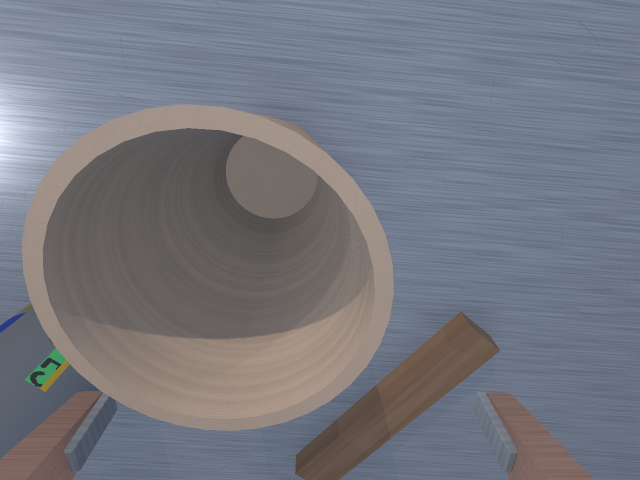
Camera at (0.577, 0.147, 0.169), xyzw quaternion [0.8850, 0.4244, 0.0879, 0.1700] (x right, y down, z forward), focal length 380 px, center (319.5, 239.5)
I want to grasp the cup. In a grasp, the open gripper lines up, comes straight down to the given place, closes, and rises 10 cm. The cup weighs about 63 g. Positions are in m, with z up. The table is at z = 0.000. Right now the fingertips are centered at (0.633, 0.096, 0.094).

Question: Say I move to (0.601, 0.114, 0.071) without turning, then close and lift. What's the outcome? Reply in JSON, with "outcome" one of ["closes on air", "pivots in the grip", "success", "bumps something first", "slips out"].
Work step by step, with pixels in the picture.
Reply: Open fingertips: (111, 235) and (444, 238)
Their height above the table: 0.071 m
Way in: clear.
The fingers overlap it by 0.037 m from their tips.
Width at the pads: 0.063 m
Once gripped, the pads press on it head-on.
Weight: about 63 g
Center of mass: (255, 208), 0.003 m horizontally from the middle of where it's gripped
The pads can hold that.
Answer: {"outcome": "success"}

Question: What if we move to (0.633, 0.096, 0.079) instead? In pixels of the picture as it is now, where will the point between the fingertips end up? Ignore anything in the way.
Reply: (299, 360)

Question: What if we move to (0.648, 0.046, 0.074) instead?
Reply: (217, 453)
